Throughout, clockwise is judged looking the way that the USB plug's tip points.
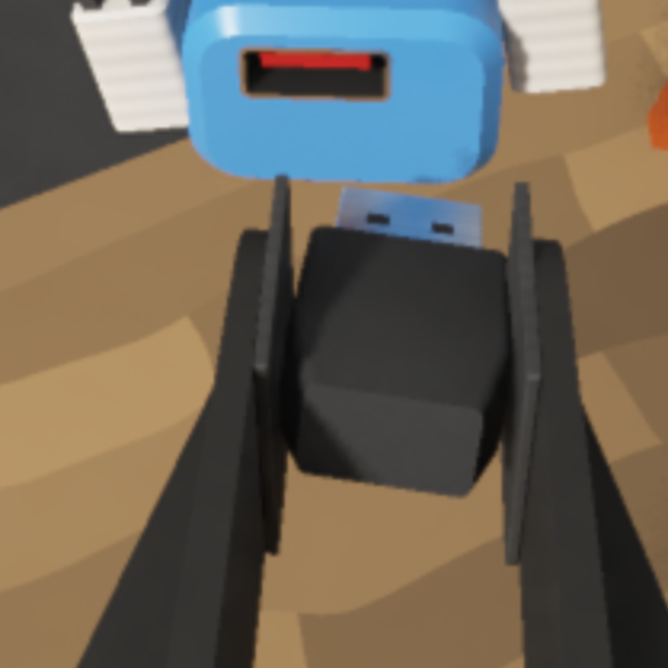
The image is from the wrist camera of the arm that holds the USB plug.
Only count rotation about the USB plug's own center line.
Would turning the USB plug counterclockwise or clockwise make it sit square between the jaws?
Counterclockwise
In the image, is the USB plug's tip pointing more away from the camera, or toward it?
Away
